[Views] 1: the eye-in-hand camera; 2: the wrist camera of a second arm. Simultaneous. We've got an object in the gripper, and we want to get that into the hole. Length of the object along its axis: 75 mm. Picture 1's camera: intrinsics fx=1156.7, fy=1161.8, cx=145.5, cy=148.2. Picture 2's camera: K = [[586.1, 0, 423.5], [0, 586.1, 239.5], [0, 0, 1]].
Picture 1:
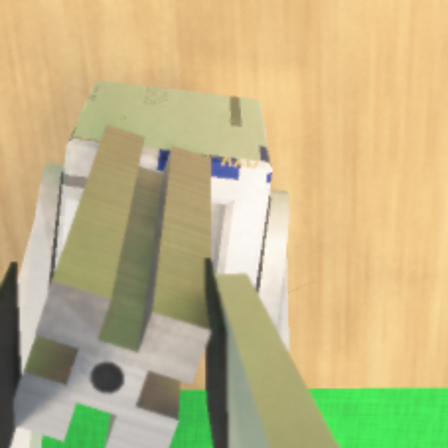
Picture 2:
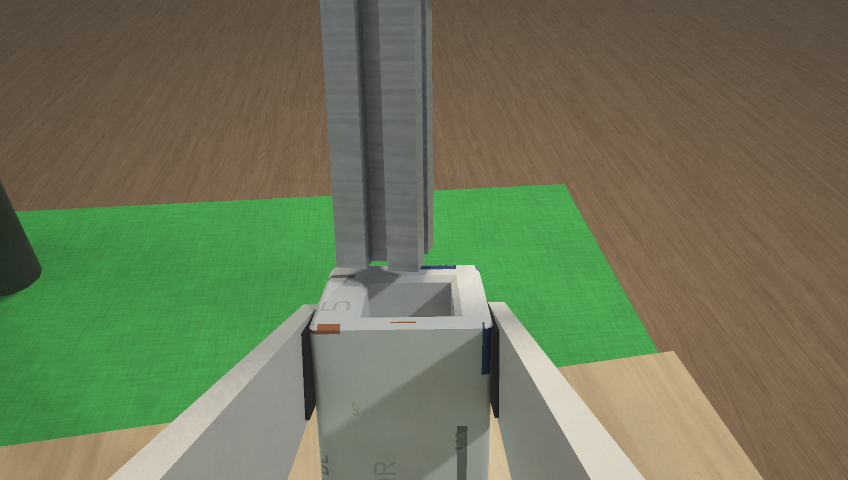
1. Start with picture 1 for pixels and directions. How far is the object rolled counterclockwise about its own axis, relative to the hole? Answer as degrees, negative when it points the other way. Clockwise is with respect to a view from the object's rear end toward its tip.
-11
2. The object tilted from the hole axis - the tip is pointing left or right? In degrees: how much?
0°
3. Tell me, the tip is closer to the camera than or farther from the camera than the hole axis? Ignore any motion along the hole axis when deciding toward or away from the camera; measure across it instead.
closer
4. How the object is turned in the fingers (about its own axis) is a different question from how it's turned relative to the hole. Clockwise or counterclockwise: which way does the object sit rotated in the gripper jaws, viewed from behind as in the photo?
Clockwise
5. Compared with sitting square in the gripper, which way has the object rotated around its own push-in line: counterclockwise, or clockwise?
It has rotated clockwise, by 19 degrees.
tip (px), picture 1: [142, 191]
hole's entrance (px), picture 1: [164, 251]
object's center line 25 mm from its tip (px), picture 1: [133, 237]
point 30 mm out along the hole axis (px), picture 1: [157, 316]
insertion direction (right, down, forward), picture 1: [0.05, -0.27, 0.96]
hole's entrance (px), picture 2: [408, 294]
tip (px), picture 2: [387, 255]
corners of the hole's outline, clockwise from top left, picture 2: [367, 278], [450, 277], [455, 313], [359, 314]
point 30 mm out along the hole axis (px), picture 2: [405, 168]
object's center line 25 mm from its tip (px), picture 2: [384, 157]
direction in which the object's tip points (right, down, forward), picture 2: [0.01, 0.95, 0.32]
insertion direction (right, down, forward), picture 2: [0.01, 0.95, 0.32]
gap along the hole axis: 5.0 mm
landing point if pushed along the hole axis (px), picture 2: [388, 273]
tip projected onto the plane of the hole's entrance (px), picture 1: [143, 183]
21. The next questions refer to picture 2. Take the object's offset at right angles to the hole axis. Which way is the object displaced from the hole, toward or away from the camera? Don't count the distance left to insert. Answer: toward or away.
away
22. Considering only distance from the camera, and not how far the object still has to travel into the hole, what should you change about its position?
Move it closer to the camera
